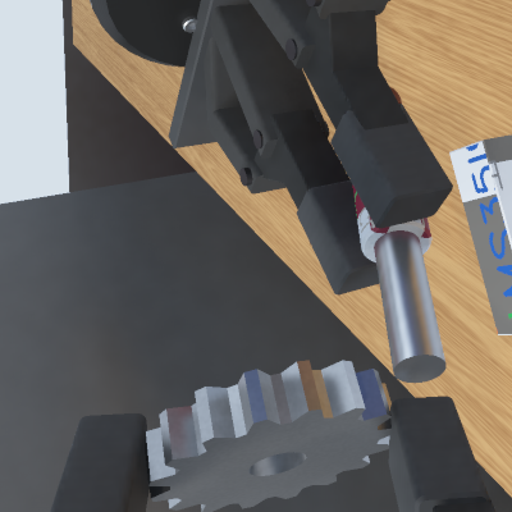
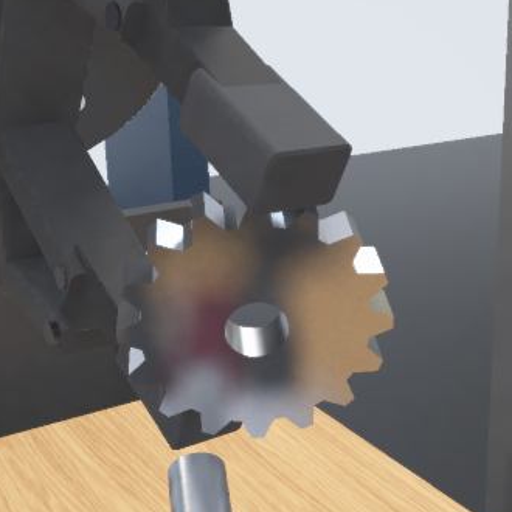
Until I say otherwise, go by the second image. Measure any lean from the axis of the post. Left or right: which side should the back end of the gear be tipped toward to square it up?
Left
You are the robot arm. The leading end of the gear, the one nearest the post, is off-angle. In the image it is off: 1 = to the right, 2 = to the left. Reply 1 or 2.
2
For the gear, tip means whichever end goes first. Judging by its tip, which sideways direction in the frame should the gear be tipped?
Right
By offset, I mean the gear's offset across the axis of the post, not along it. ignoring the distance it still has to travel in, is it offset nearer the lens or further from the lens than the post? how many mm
nearer the lens, 23.7 mm
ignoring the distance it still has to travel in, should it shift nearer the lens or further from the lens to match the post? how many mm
further from the lens, 23.7 mm
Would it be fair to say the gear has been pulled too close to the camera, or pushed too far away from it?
pulled
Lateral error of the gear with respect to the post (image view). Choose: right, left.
Right
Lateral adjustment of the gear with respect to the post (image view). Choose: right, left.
Left
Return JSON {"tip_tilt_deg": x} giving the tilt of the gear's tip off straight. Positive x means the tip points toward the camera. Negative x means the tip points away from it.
{"tip_tilt_deg": 11.8}
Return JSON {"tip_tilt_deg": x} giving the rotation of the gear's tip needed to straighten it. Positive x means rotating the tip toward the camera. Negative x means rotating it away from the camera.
{"tip_tilt_deg": -11.8}
